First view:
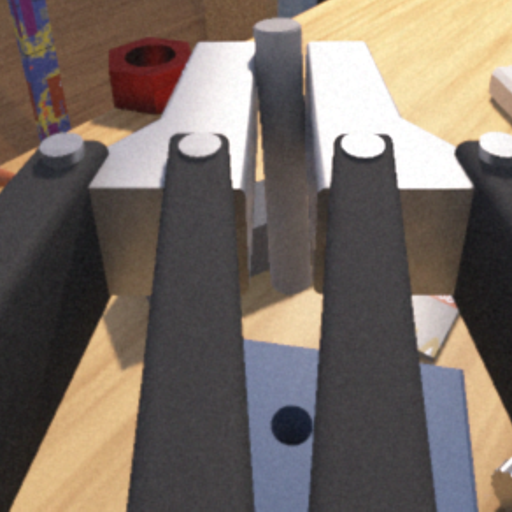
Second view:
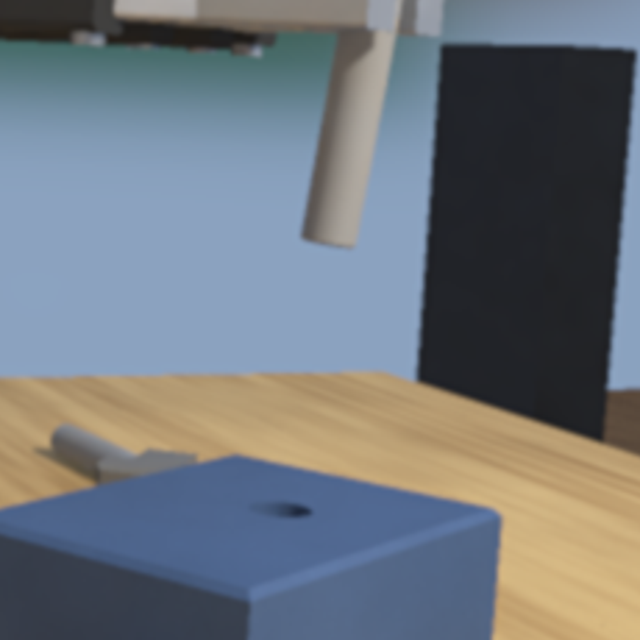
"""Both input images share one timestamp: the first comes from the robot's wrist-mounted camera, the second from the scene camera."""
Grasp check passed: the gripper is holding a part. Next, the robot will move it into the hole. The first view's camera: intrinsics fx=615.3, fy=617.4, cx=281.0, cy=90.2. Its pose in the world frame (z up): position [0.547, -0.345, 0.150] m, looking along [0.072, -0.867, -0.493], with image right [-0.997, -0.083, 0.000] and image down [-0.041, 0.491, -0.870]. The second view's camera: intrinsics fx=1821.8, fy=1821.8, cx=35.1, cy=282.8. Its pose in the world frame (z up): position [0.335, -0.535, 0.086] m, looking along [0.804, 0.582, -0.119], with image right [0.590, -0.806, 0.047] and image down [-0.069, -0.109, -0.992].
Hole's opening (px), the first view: [291, 425]
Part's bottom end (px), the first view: [291, 281]
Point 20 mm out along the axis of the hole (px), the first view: [292, 361]
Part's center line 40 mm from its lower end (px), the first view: [280, 78]
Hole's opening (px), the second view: [280, 509]
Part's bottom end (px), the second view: [327, 243]
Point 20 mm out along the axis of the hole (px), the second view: [289, 363]
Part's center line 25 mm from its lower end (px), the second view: [362, 54]
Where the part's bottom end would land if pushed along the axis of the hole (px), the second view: [309, 514]
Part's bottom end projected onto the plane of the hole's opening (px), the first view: [289, 406]
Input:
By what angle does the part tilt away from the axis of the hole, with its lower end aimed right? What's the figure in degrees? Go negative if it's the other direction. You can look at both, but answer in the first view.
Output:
3
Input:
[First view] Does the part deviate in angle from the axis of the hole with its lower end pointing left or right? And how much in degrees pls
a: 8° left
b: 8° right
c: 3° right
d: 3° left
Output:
c
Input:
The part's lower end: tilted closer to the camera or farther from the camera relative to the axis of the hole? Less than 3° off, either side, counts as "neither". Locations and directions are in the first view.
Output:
Closer
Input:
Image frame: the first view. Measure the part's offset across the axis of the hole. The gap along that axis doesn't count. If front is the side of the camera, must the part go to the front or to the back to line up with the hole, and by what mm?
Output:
To the front, 4.1 mm.
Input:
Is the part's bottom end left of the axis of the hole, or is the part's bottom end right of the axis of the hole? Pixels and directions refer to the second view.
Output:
Right
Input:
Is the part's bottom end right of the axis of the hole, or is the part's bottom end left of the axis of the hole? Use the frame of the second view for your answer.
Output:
Right
